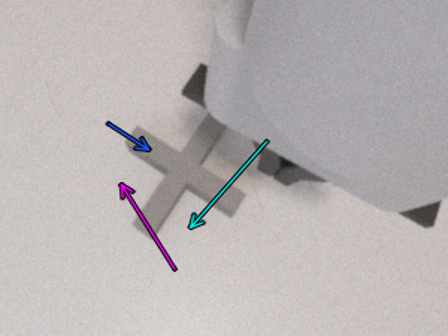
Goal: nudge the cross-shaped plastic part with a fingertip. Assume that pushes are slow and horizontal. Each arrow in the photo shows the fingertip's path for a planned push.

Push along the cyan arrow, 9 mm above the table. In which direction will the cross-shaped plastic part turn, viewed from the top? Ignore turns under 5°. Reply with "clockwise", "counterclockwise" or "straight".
clockwise
